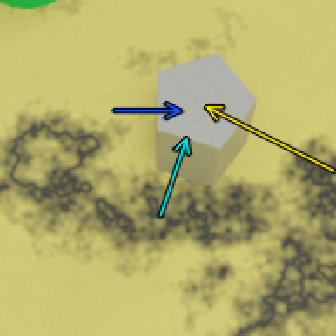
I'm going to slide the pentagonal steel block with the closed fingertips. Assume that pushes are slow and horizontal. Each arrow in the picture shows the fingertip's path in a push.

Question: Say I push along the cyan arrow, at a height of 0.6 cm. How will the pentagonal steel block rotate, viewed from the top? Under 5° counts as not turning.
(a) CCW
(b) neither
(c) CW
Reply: c
